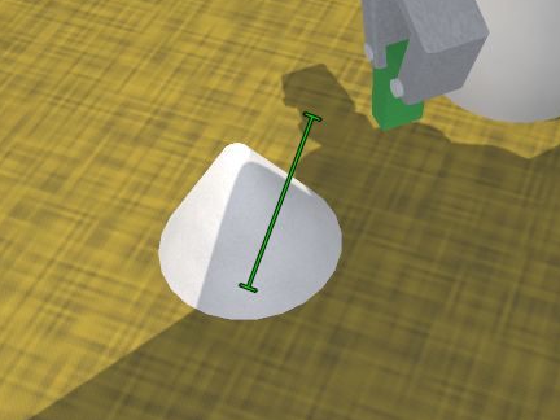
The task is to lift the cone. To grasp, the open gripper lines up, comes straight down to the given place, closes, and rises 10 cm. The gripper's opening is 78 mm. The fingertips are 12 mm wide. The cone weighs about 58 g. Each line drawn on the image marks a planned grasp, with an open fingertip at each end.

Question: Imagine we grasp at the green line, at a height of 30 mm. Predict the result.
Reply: It slips out of the fingers as they lift.
